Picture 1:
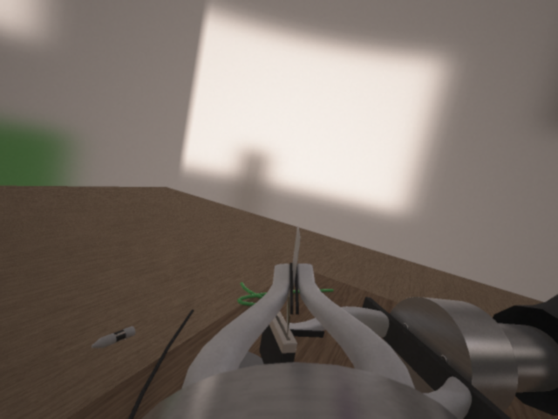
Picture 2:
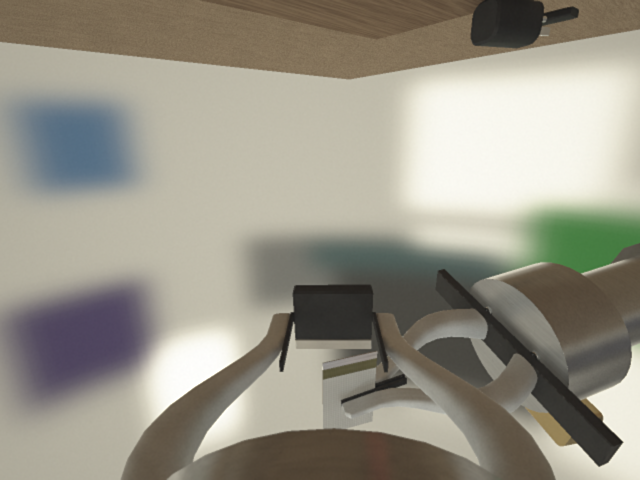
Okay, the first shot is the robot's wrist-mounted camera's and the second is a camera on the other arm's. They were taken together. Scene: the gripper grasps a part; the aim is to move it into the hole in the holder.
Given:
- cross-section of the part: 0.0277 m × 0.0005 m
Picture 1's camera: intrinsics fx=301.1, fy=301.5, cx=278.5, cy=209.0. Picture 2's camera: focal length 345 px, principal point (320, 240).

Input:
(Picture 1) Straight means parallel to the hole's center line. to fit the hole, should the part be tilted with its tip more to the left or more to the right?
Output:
left

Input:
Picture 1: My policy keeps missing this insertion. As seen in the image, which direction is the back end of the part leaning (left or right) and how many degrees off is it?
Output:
Left, 2 degrees

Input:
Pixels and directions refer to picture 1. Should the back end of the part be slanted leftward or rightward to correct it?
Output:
It should be slanted rightward.

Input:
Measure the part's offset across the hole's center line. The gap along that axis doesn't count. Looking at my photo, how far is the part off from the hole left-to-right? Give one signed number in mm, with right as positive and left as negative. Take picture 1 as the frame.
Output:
+3 mm

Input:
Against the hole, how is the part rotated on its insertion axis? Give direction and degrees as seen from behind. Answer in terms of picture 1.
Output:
Clockwise 18°

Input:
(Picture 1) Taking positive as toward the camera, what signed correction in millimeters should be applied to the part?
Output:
-8 mm

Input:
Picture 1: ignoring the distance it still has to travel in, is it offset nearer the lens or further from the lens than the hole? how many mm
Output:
nearer the lens, 8 mm

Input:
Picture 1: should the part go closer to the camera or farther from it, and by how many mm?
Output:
farther from the camera, 8 mm
